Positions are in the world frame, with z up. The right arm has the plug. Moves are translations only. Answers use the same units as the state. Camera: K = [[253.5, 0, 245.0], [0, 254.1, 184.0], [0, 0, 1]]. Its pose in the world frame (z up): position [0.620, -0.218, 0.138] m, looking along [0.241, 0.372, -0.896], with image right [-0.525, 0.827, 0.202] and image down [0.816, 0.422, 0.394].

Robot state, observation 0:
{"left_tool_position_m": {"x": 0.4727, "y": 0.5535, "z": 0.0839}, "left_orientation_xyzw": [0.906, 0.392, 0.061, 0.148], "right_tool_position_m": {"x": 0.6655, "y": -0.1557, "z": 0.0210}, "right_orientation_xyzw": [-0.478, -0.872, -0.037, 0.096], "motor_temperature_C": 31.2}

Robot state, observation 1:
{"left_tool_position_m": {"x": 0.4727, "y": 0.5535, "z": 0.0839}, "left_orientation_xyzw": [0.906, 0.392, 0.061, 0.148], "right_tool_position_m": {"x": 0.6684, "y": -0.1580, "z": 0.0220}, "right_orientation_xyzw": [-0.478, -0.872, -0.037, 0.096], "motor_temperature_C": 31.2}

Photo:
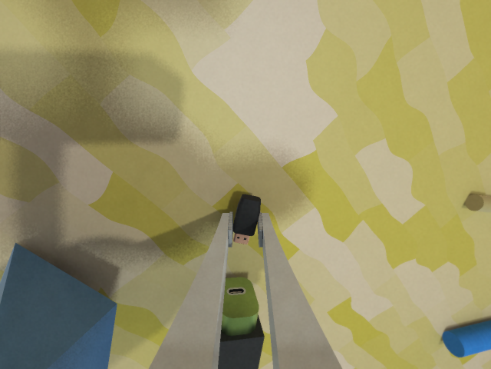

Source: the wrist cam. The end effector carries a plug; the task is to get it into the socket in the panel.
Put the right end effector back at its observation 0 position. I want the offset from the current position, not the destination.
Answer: {"x": -0.0029, "y": 0.0023, "z": -0.0010}
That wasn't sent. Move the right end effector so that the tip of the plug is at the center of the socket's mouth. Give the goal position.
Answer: {"x": 0.6978, "y": -0.1428, "z": 0.0236}
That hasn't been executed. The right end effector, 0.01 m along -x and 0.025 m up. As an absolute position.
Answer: {"x": 0.6584, "y": -0.1580, "z": 0.0470}
